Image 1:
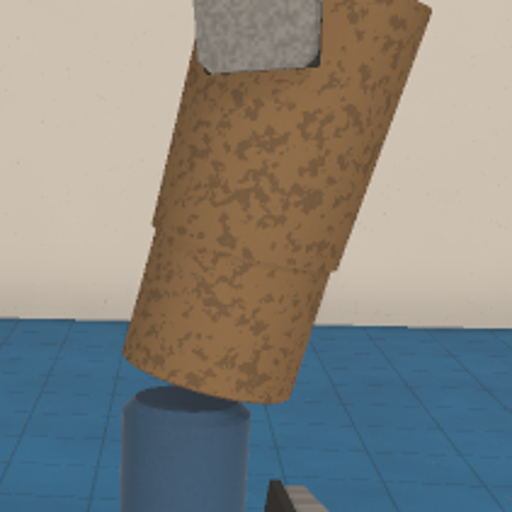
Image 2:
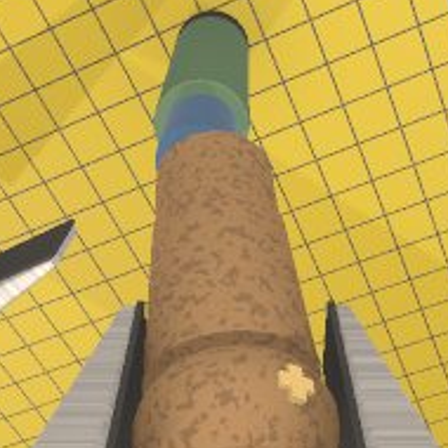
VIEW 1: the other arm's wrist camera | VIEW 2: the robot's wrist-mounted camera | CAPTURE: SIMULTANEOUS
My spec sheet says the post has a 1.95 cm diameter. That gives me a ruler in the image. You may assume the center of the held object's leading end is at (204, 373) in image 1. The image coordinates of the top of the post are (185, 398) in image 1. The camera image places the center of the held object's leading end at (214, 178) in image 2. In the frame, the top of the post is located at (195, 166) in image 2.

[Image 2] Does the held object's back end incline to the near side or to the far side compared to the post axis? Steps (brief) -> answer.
Leading end at (214, 178)
50 mm back along its center line: (229, 350)
If it were straight, that would be at (203, 306)
The difference has a component of 45.7 px to the far side
At about 4.57 px/mm, that's 45.7 / 4.57 = 10.0 mm
Its back end leans asin(10.0 / 50) = 12° that way, so its leading end points to the near side
So: Far side
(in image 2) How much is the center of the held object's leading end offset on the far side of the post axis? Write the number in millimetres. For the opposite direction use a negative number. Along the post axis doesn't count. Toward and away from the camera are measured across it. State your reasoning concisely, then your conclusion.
Image 2: leading end at (214, 178), post at (195, 166)
Image 1: leading end at (204, 373), post at (185, 398)
Let g be the gap along the axis, d the offset away from image 2's camera, and s the offset to the right in image 2
s ≈ 4.5 mm
In image 2 it looks 2.0 mm out along the axis: 0.43 g + 0.9 d - 0.03 s = 2.0
In image 1 it looks 4.0 mm out along the axis: 0.96 g - 0.12 d + 0.24 s = 4.0
Solving: g = 3.2 mm, d = 0.9 mm
So: 0.9
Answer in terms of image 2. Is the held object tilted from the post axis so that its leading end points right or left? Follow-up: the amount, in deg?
7° left
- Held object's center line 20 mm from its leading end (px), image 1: (241, 250)
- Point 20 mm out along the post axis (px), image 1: (191, 271)
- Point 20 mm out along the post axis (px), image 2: (190, 207)
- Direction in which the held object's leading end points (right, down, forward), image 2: [-0.08, -0.68, 0.73]
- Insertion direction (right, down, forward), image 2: [0.01, -0.51, 0.86]
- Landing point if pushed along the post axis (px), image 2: (214, 172)
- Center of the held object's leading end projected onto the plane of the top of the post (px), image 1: (203, 392)
